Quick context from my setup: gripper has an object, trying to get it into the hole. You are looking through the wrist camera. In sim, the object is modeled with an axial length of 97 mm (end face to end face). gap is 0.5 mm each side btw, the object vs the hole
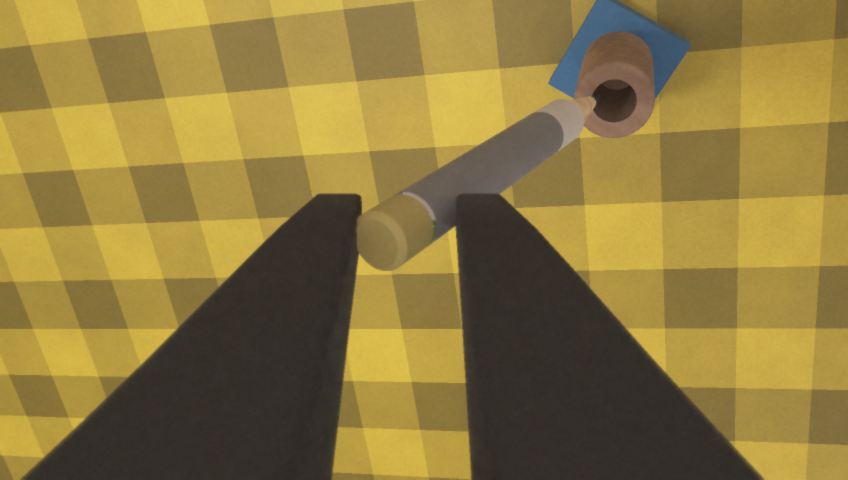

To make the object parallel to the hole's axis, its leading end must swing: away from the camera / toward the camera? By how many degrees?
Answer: Toward, 1°
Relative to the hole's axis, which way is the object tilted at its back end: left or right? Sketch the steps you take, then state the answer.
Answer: Leading end at (598, 97)
50 mm back along its center line: (509, 155)
If it were straight, that would be at (586, 173)
The difference has a component of 78.4 px left
At about 5.3 px/mm, that's 78.4 / 5.3 = 14.8 mm
Its back end leans asin(14.8 / 50) = 17° that way, so its leading end points right
Final answer: Left
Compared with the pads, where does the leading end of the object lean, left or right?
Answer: Right
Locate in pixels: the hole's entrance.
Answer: (613, 101)
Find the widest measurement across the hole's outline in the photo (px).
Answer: 46 px
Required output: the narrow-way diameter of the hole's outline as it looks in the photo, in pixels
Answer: 43 px
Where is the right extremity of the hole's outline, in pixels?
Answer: (636, 103)
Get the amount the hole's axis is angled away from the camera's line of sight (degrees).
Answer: 17°
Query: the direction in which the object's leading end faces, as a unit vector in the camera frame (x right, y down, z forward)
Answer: [0.51, -0.36, 0.78]
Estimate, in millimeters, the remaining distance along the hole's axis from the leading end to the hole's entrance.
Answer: 0.3 mm
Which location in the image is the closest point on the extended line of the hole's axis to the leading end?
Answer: (613, 101)
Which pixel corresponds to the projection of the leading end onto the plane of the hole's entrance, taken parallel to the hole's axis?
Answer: (598, 96)
